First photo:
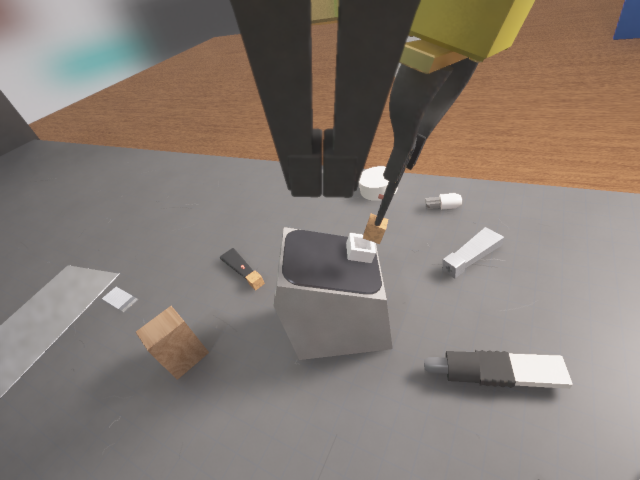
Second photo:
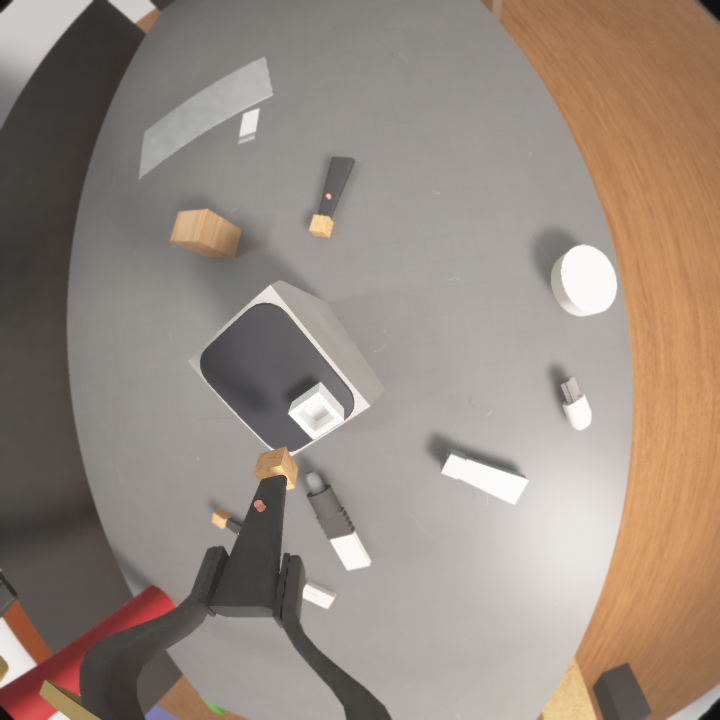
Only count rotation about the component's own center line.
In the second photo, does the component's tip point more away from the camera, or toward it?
Away
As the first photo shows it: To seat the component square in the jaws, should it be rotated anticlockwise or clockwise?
Clockwise
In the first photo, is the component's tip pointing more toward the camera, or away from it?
Away
